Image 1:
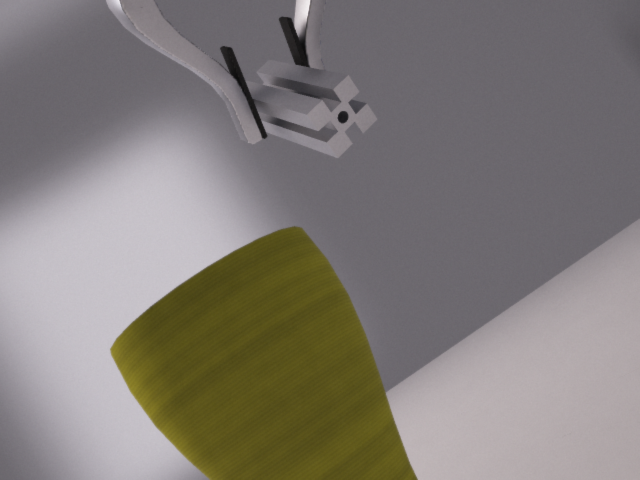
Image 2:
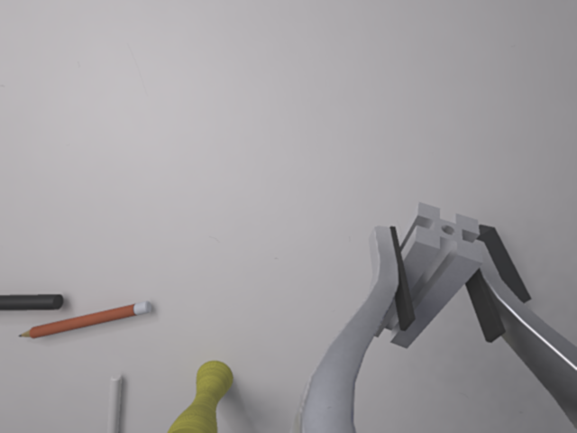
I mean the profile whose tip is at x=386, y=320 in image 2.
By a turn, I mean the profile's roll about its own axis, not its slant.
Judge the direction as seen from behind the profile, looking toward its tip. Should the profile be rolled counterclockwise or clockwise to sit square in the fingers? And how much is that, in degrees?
counterclockwise, 15°
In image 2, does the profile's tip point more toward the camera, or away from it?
away
